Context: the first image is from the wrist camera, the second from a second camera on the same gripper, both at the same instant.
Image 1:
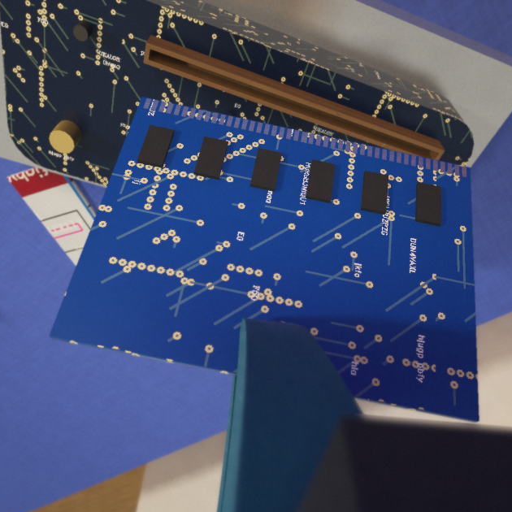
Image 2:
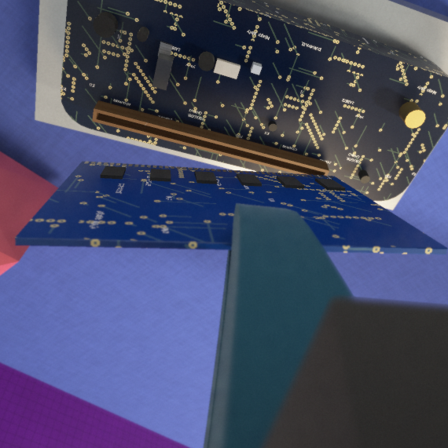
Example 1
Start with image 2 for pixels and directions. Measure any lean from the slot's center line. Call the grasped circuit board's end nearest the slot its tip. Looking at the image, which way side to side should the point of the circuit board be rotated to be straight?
Right

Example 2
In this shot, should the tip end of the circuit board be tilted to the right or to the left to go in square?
It should be tilted to the right.

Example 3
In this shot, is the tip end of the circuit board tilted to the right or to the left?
It's tilted to the left.

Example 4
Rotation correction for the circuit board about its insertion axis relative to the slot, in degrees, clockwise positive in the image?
+10

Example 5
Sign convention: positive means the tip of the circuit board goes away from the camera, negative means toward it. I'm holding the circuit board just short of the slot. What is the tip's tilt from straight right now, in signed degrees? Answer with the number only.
20

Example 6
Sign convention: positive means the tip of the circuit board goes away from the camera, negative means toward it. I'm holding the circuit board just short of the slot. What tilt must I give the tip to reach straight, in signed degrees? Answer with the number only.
-20

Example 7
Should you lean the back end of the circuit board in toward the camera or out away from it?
away
